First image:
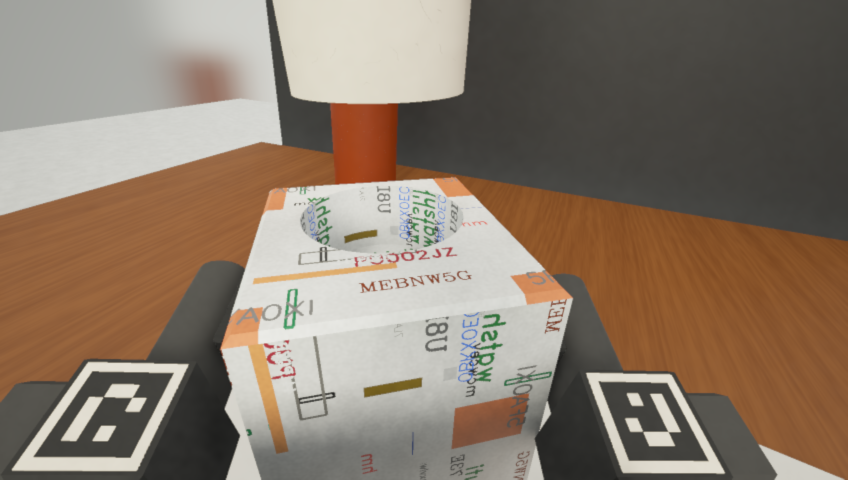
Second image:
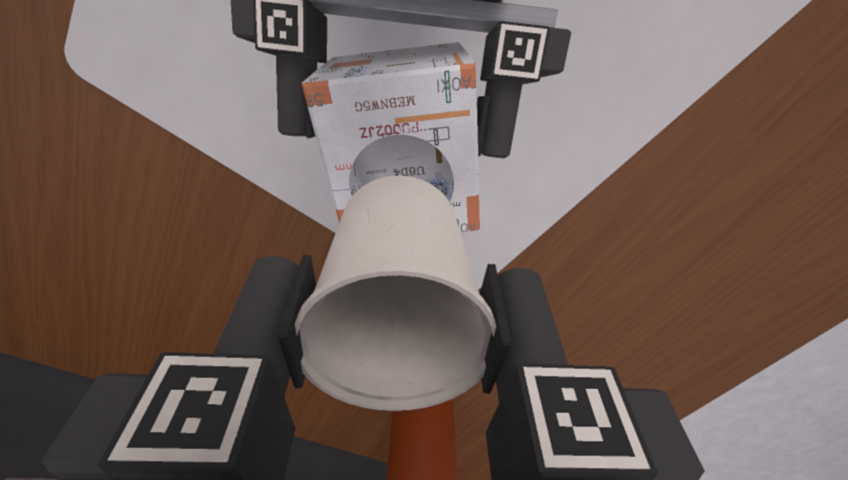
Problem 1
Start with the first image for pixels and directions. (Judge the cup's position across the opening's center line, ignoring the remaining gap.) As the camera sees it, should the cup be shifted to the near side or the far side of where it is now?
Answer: the near side
